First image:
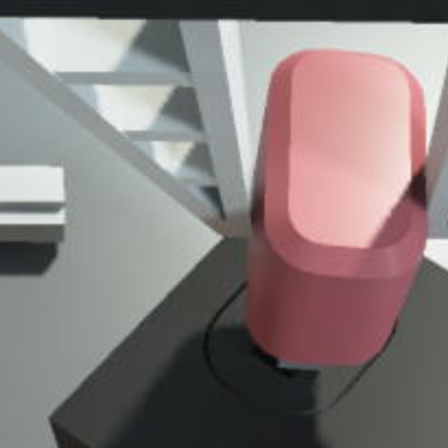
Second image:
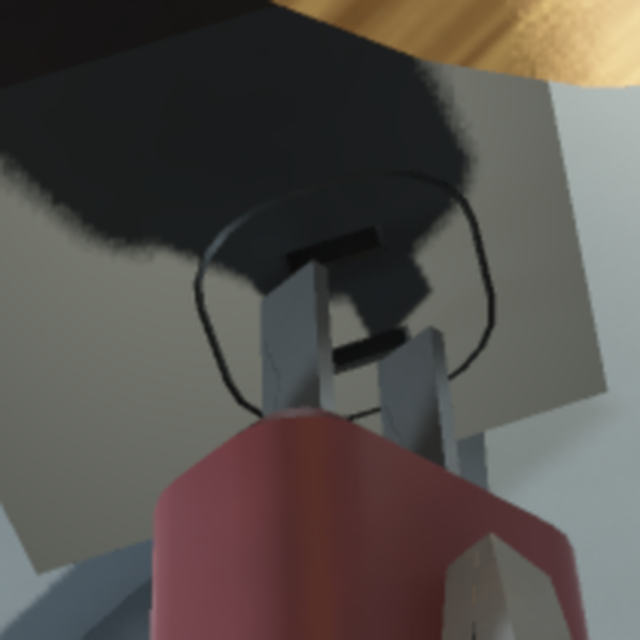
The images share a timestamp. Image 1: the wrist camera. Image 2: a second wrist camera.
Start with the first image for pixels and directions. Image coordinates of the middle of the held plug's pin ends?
[300, 325]
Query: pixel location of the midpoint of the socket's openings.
[301, 329]
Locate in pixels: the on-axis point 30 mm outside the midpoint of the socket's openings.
[300, 201]
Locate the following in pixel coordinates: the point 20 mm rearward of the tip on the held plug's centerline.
[319, 257]
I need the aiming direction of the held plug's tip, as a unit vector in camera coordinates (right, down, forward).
[-0.14, 0.37, 0.92]
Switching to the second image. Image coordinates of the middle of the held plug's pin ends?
[352, 313]
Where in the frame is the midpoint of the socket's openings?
[349, 303]
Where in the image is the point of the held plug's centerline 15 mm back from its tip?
[364, 479]
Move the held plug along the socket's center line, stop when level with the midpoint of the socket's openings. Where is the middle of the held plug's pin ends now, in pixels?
[349, 301]
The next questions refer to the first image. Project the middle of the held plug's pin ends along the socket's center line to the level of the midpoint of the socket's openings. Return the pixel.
[300, 330]
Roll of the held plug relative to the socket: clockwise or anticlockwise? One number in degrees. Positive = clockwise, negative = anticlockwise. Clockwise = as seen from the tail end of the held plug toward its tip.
-36.5
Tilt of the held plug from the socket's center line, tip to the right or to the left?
Left
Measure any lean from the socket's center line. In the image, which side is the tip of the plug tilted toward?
Left
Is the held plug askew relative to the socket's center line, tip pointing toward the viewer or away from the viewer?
Away
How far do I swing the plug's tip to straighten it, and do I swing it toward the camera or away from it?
5.8°, toward the camera
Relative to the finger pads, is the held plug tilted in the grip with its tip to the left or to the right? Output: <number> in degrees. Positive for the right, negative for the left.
-7.3
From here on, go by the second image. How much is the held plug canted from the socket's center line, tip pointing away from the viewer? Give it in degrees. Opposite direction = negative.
-0.2
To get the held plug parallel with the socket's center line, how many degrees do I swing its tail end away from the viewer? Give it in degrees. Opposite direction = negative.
-0.2
